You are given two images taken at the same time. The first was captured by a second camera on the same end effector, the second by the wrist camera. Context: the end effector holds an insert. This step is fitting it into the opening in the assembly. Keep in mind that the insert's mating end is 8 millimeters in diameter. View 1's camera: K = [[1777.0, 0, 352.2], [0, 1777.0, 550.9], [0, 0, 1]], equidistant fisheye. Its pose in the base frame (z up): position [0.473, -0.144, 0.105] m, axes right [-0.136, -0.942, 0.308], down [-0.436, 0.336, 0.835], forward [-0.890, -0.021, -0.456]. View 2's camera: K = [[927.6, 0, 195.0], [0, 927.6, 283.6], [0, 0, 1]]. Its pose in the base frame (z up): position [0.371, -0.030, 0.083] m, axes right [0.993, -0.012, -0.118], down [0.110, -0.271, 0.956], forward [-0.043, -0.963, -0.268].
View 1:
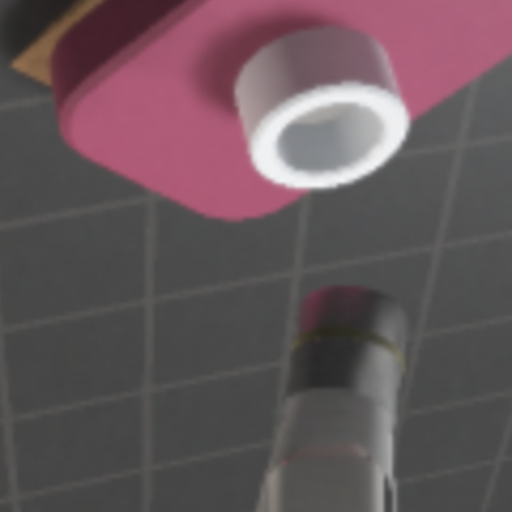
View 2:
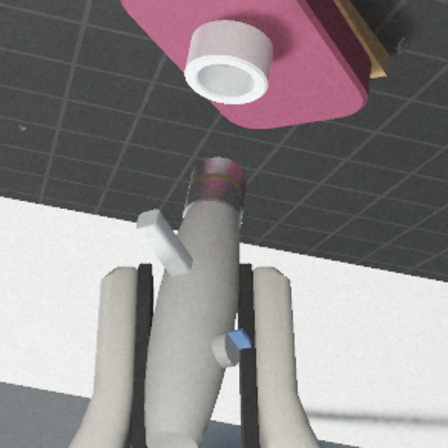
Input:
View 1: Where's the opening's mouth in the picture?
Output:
[330, 140]
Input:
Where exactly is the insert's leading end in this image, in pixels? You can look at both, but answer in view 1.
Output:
[353, 313]
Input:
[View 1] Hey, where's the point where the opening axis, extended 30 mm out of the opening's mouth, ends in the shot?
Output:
[428, 471]
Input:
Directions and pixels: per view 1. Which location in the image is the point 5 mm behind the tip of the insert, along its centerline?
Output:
[345, 373]
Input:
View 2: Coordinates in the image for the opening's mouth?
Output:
[225, 82]
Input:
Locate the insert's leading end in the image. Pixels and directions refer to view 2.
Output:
[219, 177]
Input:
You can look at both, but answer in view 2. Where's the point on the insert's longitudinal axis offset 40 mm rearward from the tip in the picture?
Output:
[177, 415]
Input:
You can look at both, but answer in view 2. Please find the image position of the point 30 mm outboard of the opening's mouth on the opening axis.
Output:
[191, 265]
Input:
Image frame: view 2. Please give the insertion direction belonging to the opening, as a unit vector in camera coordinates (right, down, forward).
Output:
[0.17, -0.92, 0.35]
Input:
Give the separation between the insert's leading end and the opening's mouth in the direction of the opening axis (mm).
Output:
17.0 mm
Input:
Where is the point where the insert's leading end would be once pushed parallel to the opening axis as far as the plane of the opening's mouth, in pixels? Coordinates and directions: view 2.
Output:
[237, 76]
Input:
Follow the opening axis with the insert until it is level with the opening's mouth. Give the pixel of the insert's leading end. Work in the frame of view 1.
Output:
[301, 134]
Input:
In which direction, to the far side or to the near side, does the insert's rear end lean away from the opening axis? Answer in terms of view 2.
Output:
near side
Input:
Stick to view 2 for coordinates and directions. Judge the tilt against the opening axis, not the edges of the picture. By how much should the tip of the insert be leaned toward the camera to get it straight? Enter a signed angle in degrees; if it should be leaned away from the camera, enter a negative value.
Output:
20.2°
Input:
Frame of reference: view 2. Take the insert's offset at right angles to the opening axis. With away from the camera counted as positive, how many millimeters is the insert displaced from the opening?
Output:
-2.2 mm
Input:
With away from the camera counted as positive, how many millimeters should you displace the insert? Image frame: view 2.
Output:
2.2 mm
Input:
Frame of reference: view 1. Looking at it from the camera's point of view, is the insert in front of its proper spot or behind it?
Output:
front
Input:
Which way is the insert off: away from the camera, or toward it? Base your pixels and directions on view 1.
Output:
toward
